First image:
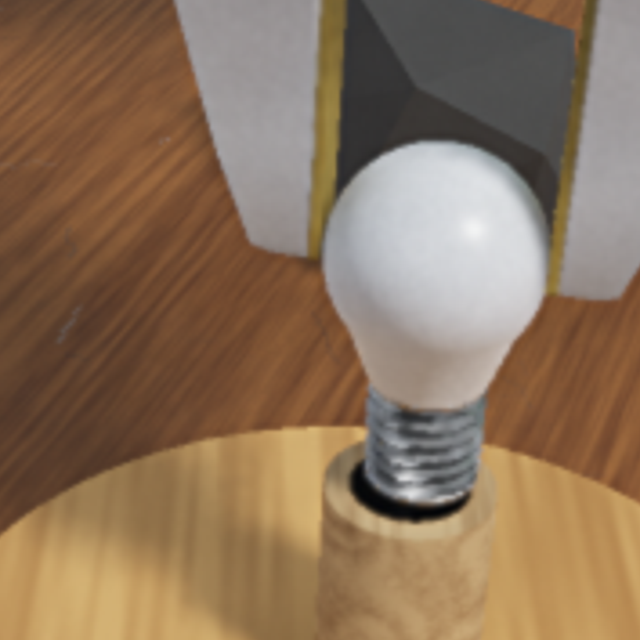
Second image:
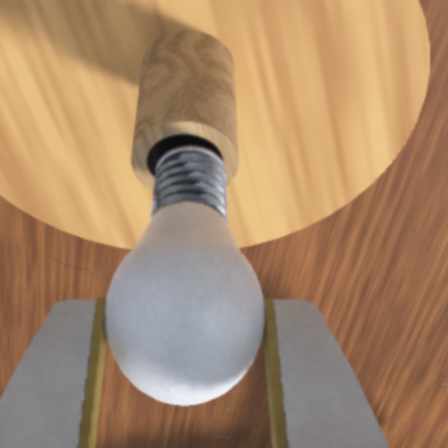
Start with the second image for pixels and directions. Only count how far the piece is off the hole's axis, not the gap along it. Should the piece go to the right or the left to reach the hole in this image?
The left
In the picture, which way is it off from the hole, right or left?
right
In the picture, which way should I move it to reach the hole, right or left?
left
